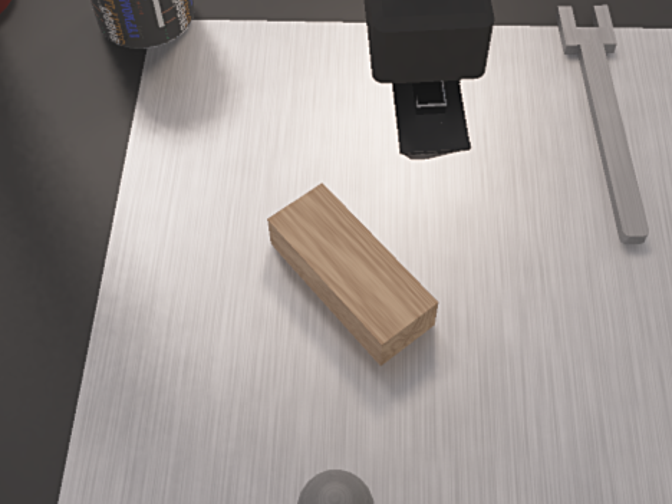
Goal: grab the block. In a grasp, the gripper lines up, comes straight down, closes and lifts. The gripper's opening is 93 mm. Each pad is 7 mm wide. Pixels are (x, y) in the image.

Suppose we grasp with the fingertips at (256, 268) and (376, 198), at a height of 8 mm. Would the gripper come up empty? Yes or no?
No
